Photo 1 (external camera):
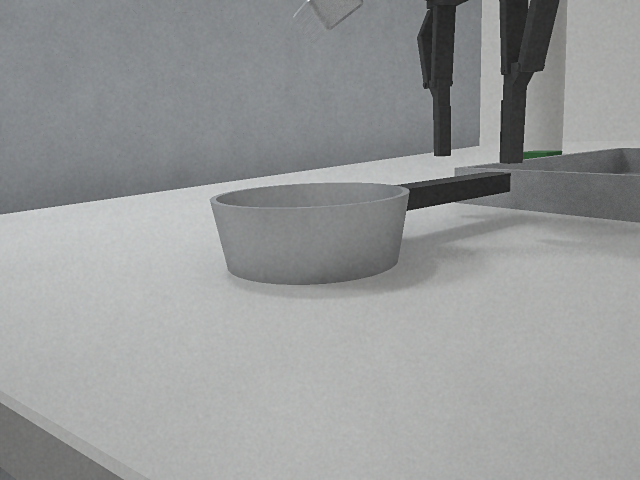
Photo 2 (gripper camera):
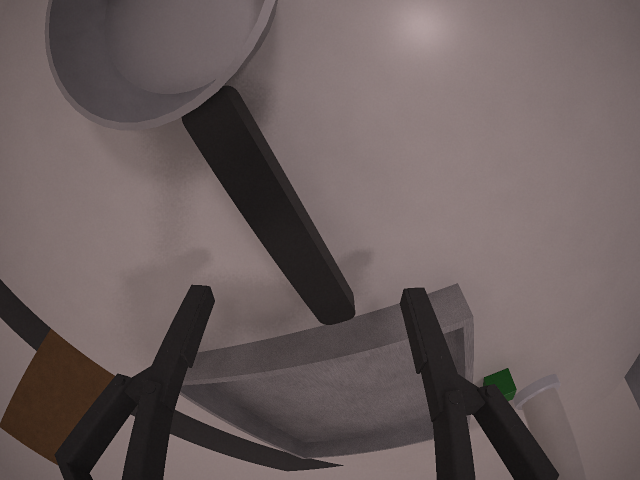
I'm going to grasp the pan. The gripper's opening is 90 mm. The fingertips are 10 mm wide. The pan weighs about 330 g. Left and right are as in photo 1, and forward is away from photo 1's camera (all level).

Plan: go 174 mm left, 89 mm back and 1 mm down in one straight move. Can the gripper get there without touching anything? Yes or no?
Yes
